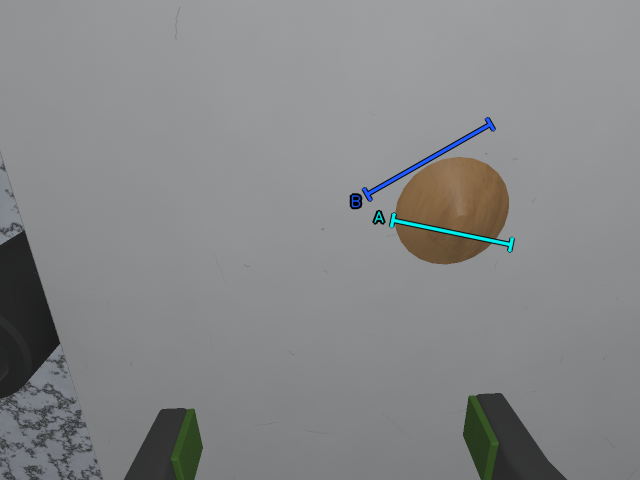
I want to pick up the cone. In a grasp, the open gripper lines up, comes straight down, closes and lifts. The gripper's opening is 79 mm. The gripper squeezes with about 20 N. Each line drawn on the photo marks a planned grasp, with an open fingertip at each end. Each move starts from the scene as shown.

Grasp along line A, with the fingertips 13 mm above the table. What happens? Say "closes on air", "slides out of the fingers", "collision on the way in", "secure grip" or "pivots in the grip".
slides out of the fingers

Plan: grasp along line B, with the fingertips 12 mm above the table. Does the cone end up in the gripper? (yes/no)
no
